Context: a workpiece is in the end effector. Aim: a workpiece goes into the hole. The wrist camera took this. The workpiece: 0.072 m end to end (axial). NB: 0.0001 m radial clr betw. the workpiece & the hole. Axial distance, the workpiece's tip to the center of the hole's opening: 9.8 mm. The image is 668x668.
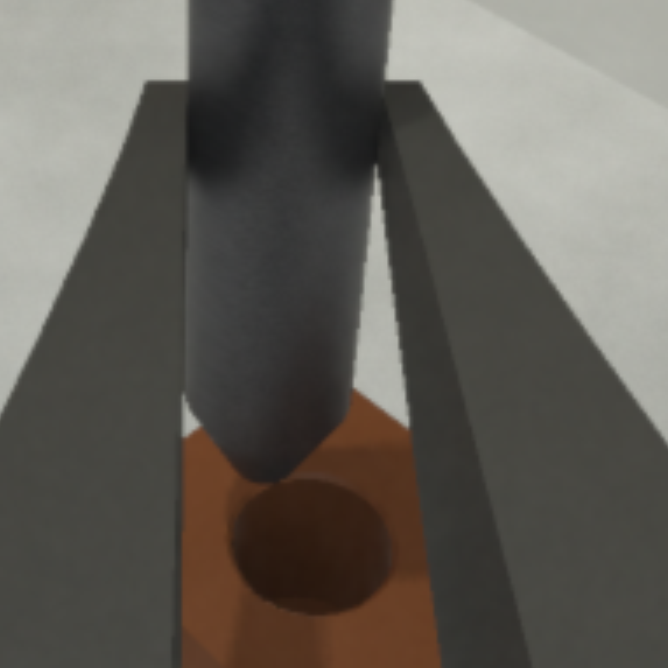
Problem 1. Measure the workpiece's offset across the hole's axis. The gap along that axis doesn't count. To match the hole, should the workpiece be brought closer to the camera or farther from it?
Closer
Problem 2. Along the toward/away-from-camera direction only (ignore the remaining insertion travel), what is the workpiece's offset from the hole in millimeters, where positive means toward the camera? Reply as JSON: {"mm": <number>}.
{"mm": -3.5}
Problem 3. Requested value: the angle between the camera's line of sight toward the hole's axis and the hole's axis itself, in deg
37°
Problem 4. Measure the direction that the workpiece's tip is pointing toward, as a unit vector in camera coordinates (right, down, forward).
[-0.01, 0.84, 0.54]
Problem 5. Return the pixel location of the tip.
[263, 458]
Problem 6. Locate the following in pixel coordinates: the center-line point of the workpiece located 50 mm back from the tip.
[283, 103]
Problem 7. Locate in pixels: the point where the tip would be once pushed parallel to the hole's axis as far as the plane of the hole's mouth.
[261, 511]
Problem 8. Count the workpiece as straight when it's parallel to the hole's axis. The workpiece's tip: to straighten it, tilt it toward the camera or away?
Away, by 3°.
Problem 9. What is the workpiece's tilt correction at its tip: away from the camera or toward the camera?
The tip needs 3° away from the camera.
